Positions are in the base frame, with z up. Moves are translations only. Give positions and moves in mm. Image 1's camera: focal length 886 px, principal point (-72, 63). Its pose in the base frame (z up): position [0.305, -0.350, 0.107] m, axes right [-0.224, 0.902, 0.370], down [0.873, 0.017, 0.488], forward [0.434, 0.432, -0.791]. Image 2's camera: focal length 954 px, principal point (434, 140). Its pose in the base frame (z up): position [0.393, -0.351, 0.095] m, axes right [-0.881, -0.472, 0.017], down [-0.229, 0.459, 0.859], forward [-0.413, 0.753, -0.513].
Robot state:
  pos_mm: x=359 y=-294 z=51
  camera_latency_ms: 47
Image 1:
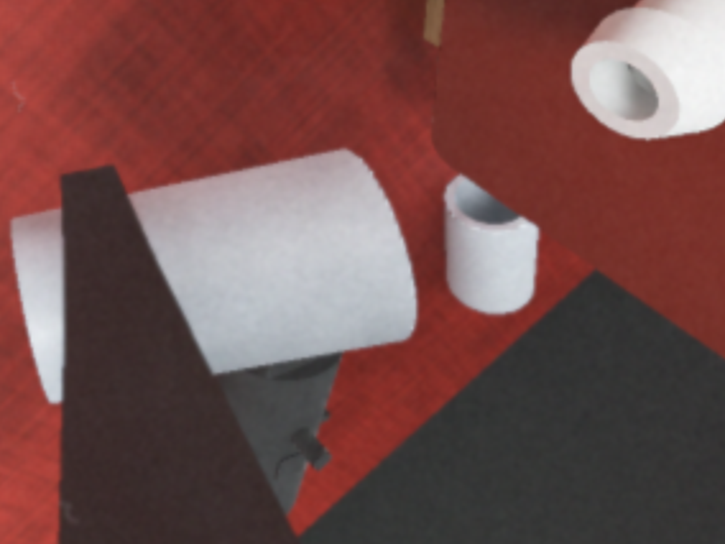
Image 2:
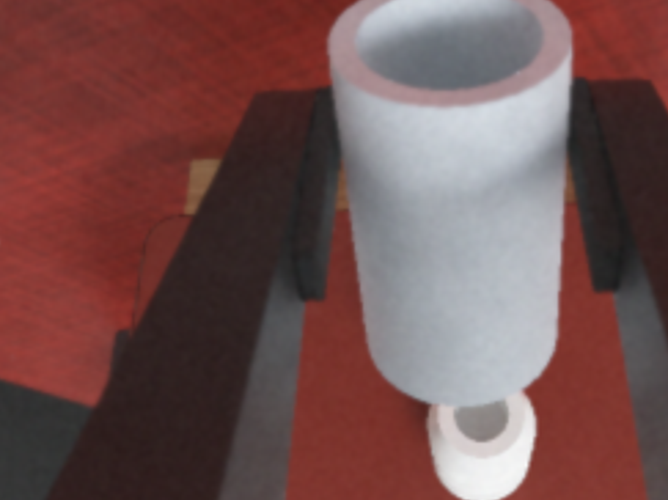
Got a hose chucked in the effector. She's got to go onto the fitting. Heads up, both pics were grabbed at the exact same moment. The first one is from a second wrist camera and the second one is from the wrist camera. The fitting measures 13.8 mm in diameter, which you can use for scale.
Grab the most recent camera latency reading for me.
47 ms
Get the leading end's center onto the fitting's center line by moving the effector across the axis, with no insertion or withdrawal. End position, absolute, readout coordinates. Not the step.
x=357 y=-295 z=51
